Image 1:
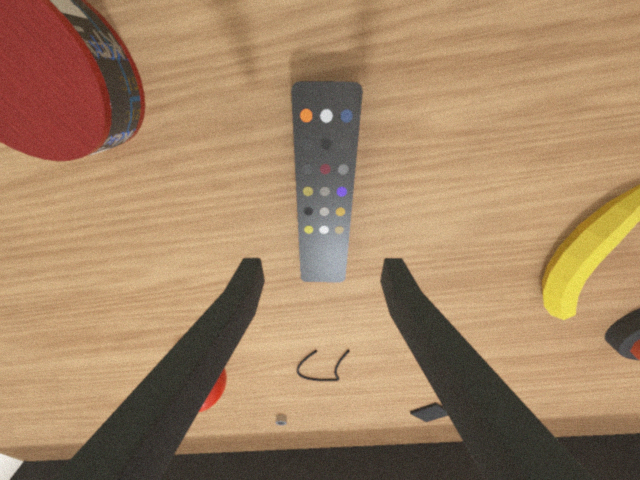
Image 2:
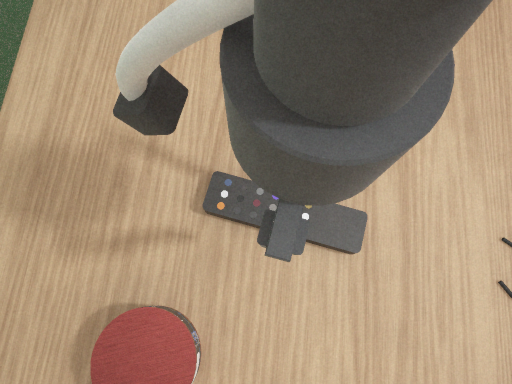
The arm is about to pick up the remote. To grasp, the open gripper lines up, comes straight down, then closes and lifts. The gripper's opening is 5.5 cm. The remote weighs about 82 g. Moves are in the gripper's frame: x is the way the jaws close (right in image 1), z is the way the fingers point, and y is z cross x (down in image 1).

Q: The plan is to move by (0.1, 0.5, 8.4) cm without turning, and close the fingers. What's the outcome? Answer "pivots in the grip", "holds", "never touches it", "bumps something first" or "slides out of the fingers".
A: holds

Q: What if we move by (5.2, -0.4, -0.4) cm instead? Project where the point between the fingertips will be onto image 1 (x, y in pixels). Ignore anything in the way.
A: (439, 270)

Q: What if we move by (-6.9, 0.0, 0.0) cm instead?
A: (175, 270)
